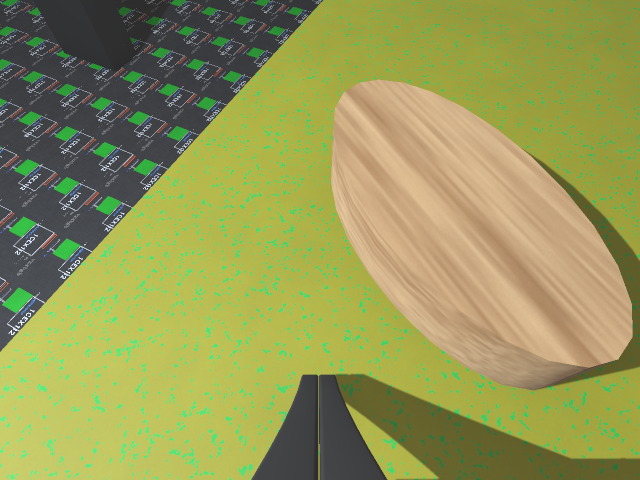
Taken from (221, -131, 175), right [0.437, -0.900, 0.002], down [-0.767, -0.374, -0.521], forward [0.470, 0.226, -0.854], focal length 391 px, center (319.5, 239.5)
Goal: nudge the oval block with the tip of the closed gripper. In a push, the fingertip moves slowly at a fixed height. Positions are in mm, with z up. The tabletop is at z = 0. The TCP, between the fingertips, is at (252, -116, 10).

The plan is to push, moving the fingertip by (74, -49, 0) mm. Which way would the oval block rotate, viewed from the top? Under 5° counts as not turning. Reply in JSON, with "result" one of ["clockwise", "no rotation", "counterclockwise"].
{"result": "counterclockwise"}
